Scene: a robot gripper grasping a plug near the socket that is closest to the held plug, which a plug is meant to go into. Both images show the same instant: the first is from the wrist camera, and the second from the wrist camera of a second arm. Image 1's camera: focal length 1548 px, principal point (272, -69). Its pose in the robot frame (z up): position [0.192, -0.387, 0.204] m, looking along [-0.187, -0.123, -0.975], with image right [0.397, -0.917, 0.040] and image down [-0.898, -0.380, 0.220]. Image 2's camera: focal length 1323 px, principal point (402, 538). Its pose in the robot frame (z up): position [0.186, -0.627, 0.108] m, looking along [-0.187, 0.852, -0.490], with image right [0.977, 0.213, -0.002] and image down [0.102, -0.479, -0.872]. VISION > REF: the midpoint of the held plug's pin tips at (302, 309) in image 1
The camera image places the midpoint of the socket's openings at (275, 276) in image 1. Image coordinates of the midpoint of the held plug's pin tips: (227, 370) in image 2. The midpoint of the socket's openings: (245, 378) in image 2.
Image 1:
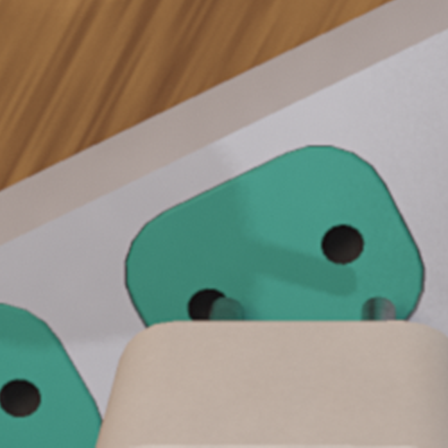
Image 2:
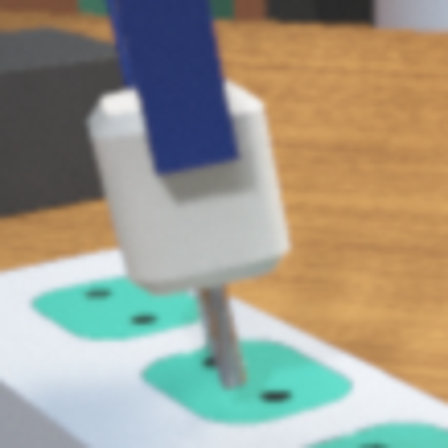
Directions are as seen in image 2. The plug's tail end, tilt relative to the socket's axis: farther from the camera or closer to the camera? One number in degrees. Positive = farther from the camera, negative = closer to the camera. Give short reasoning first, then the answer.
If it were straight, the plug would be seen about 68° from end-on
It's seen about 74° from end-on
Its tail end leans 74 - 68 = 6° farther from the camera, so its tip points closer to the camera
So: +6
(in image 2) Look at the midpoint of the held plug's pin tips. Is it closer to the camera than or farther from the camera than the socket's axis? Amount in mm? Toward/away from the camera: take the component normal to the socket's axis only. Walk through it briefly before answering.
Image 2: tip at (227, 370), socket at (245, 378)
Image 1: tip at (302, 309), socket at (275, 276)
Let g be the gap along the axis, d the offset away from image 2's camera, and s the offset to the right in image 2
s ≈ -2.9 mm
In image 2 it looks 1.4 mm out along the axis: 0.93 g + 0.38 d = 1.4
In image 1 it looks 3.0 mm across the axis (right is positive): -0.99 d + 0.15 s = 3.0
Solving: g = 2.9 mm, d = -3.5 mm
So: Closer, 3.5 mm
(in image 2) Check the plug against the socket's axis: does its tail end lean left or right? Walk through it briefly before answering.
Tip at (227, 370)
30 mm back along its center line: (187, 189)
If it were straight, that would be at (214, 190)
The difference has a component of 27.1 px left
At about 6.47 px/mm, that's 27.1 / 6.47 = 4.2 mm
Its tail end leans asin(4.2 / 30) = 8° that way, so its tip points right
So: Left
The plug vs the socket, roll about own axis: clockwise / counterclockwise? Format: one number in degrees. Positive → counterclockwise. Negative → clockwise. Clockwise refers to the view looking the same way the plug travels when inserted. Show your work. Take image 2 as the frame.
Across its tip, its midline runs from (215, 373) to (240, 368)
Matched to the socket, that would run from (217, 374) to (238, 367)
So it's rolled about 24° clockwise
So: -24
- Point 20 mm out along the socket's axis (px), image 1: (282, 352)
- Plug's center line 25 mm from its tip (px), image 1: (291, 439)
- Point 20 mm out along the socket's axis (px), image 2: (238, 264)
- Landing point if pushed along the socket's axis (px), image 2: (229, 387)
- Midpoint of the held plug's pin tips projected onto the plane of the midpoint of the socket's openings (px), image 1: (301, 298)
